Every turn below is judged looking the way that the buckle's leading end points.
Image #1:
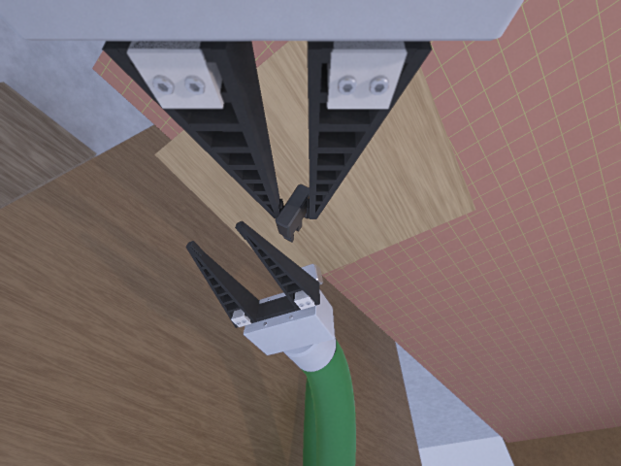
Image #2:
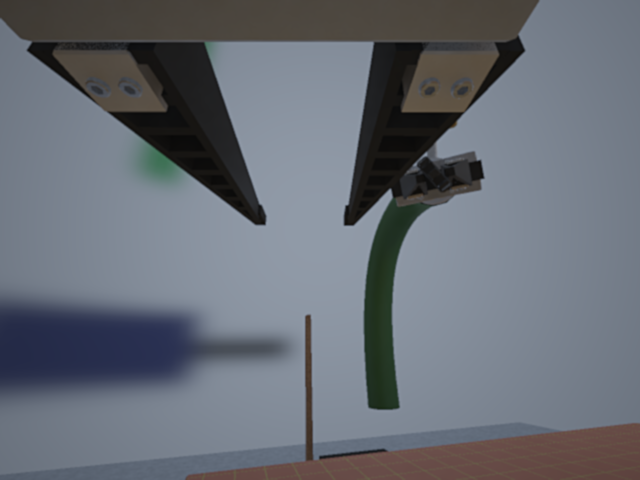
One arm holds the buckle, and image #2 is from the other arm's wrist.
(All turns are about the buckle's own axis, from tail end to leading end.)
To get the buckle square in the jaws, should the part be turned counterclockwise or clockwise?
Counterclockwise
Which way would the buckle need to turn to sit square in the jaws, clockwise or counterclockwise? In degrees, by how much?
29° counterclockwise
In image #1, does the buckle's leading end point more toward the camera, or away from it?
Away
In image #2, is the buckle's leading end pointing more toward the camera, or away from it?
Toward
